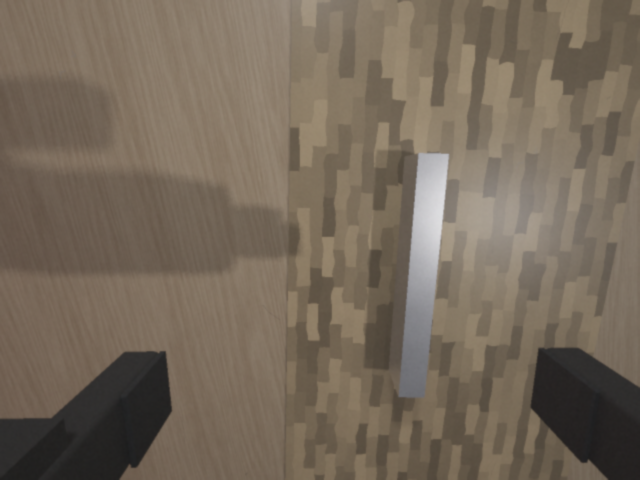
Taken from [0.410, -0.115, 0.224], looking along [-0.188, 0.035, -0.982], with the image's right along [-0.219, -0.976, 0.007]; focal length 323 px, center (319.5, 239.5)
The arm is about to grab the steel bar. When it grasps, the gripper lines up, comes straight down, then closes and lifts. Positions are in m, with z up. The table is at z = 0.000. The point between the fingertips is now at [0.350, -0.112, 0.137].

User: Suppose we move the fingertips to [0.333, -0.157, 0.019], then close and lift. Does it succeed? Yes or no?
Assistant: Yes

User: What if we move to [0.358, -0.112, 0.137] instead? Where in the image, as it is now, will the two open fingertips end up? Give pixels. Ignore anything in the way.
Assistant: [161, 356] and [530, 353]

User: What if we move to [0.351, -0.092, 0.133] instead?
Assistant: [111, 383] and [459, 380]

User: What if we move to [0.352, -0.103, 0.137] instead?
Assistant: [139, 381] and [503, 378]
